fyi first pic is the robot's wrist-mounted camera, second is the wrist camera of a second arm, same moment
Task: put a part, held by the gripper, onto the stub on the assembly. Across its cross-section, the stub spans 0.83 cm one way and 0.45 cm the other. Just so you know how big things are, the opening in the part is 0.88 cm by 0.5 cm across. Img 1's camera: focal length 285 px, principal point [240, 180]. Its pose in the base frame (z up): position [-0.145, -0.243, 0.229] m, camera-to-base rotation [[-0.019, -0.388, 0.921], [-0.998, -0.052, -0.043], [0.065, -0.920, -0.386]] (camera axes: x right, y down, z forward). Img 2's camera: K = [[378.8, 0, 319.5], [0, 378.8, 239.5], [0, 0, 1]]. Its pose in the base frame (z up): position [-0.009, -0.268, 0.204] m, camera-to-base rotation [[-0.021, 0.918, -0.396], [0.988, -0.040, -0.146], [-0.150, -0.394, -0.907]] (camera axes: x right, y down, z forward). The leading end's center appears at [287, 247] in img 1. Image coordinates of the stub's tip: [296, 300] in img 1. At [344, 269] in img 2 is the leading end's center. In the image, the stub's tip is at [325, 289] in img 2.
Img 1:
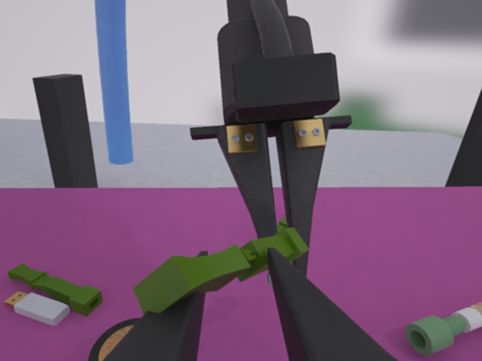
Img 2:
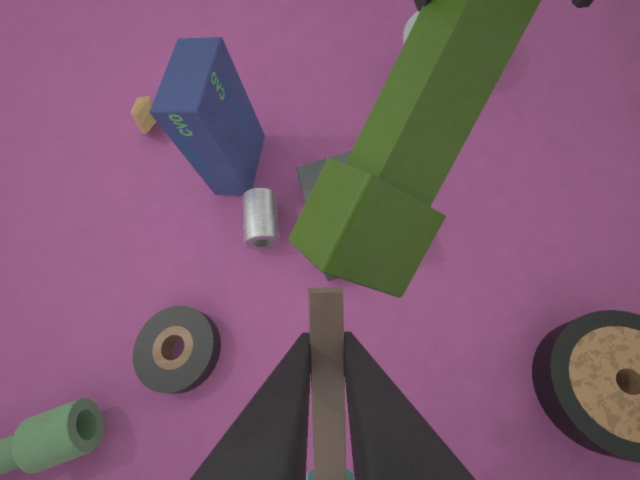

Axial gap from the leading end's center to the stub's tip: 12.0 mm
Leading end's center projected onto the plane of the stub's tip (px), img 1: [283, 246]

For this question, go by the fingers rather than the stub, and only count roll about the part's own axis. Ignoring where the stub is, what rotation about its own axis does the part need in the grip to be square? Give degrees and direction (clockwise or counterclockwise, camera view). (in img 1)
32° clockwise
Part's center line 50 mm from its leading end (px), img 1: [242, 262]
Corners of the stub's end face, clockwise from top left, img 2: [308, 287], [342, 286], [343, 292], [307, 293]

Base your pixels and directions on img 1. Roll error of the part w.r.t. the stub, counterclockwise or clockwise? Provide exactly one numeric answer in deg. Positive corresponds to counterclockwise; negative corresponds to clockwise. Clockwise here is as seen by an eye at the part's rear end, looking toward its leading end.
+28

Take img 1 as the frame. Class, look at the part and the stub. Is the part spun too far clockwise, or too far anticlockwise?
anticlockwise
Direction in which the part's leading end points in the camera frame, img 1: [0.45, 0.11, 0.89]

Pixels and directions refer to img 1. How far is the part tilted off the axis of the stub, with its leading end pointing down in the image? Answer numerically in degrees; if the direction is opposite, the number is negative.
-3
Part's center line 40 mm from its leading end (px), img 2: [466, 32]

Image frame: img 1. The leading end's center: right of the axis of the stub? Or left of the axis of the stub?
Left

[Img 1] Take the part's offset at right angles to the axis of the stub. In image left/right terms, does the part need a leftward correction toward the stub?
No

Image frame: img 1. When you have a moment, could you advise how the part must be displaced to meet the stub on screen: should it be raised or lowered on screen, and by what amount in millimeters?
Lowered, 27.2 mm
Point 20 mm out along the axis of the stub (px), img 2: [323, 206]

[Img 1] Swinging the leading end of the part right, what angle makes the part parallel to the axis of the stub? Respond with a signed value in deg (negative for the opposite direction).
-28
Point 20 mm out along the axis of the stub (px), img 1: [305, 310]
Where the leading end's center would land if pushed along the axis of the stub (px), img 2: [345, 338]

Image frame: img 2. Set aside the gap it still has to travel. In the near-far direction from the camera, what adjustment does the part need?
Move it farther from the camera.

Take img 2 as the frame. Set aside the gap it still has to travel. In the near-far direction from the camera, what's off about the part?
It's too near the camera.
